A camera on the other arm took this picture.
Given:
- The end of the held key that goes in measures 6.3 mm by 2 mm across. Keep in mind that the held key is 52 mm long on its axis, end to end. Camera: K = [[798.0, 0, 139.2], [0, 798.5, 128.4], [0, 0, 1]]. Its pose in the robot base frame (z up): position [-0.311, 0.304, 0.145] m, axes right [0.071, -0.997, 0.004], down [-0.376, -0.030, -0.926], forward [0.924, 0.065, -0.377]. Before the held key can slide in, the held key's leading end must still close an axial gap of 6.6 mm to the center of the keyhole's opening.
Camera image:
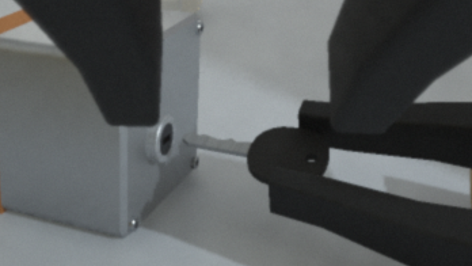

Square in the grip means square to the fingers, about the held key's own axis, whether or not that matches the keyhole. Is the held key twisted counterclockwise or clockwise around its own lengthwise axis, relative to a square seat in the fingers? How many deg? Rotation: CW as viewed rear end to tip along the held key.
Can't tell exactly from this view: probably between 9° clockwise and 28° counterclockwise. I'd look again from closer, or from another side.
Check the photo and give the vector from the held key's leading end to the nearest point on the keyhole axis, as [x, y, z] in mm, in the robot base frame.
[-0.1, 0.0, -1.8]
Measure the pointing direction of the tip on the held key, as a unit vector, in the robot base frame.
[0.36, 0.93, 0.00]
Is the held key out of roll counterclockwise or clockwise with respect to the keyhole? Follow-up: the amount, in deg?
Unclear from this view: somewhere between 11° counterclockwise and 48° counterclockwise. A closer look or another angle would help.
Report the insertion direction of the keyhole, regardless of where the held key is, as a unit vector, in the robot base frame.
[0.36, 0.93, 0.00]
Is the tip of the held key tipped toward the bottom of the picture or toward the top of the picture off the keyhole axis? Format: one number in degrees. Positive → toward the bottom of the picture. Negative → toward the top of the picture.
0
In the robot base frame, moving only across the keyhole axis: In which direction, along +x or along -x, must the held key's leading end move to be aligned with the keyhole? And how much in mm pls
0 mm
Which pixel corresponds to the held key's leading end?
(183, 137)
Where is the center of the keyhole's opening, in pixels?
(166, 139)
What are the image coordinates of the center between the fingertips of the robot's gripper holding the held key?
(287, 154)
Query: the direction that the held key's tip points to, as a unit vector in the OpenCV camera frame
[-0.90, -0.16, 0.39]
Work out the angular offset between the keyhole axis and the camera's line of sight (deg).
69
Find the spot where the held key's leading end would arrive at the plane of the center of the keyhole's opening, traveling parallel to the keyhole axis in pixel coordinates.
(166, 134)
